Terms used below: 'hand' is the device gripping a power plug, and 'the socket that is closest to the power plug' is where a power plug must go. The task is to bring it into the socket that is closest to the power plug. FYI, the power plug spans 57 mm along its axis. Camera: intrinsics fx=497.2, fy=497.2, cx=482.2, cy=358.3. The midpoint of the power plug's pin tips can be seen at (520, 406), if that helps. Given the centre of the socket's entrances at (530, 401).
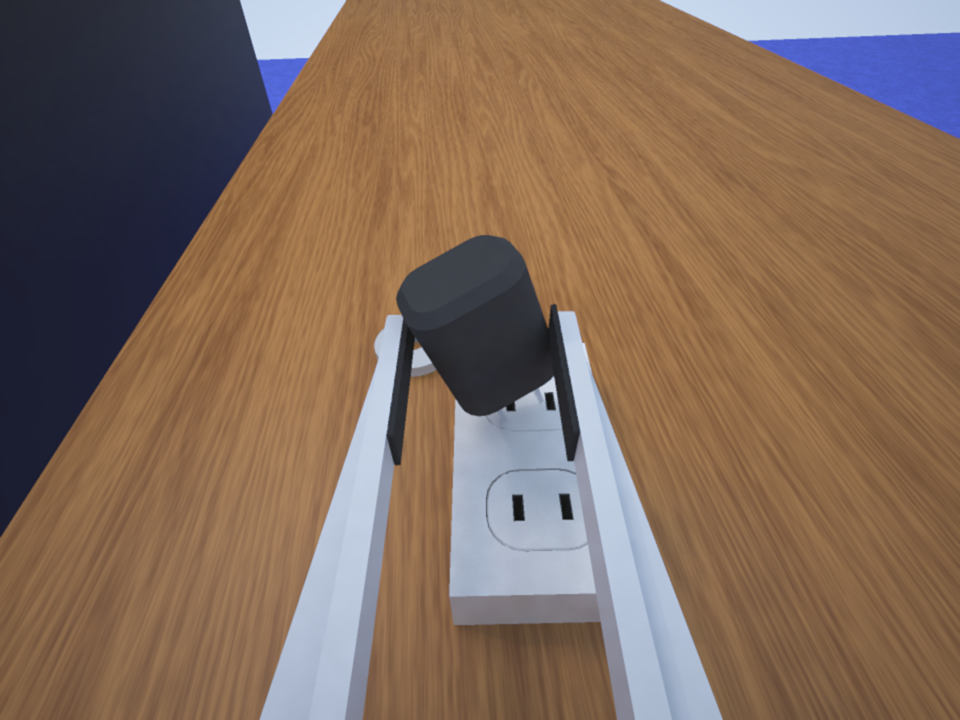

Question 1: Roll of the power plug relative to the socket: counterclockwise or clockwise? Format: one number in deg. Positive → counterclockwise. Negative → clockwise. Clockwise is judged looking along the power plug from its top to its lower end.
21

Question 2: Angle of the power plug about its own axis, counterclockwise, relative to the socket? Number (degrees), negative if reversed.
21

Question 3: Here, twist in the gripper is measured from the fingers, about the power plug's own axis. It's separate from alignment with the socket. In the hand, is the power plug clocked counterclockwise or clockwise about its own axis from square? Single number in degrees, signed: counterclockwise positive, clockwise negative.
22

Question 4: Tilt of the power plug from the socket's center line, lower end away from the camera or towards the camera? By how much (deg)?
Away, 9 deg

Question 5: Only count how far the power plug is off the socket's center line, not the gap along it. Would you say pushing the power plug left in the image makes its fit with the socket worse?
Yes

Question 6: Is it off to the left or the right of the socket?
left

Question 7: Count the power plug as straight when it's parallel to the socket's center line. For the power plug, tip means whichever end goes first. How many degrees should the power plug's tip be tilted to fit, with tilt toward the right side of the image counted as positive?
-17°

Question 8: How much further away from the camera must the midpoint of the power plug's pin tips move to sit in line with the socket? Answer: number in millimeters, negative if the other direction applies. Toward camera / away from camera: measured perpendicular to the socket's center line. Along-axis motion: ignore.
4
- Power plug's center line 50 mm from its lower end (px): (464, 293)
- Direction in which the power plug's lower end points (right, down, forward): [0.32, 0.61, 0.73]
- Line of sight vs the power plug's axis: 37 deg
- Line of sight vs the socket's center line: 42 deg
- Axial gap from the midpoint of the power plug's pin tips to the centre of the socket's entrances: 2 mm
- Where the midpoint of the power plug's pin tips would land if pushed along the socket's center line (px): (519, 411)
